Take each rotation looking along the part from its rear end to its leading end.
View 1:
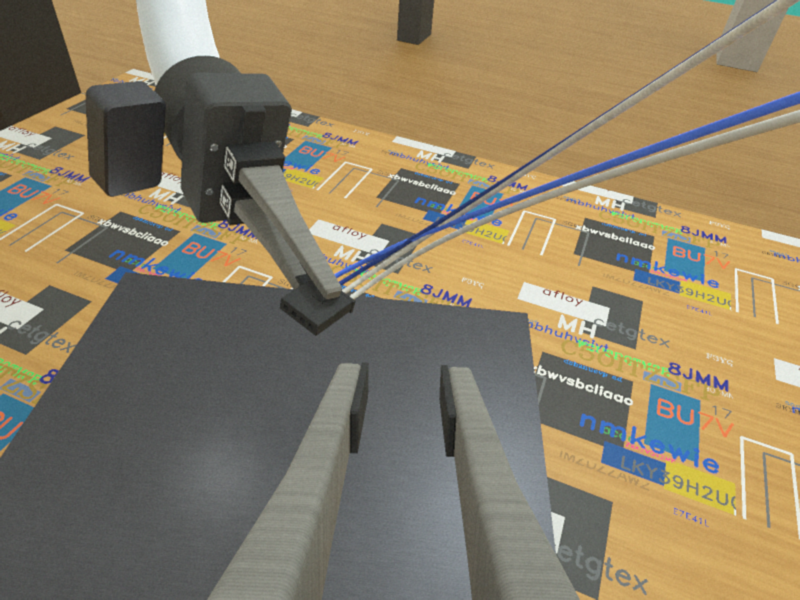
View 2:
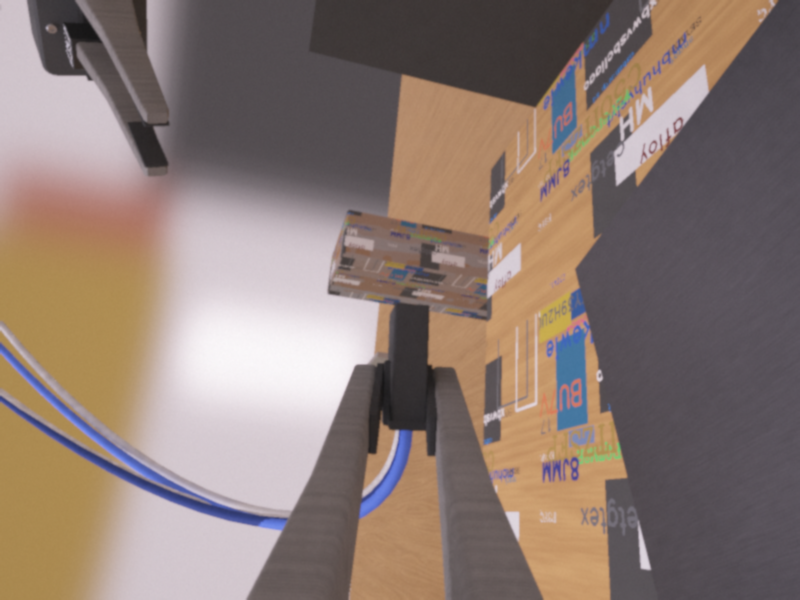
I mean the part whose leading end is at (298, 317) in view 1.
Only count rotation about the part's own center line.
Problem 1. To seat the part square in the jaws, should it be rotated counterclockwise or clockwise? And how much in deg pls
Counterclockwise, 4.4 degrees

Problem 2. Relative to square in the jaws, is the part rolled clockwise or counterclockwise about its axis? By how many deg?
Clockwise, 4.4 degrees
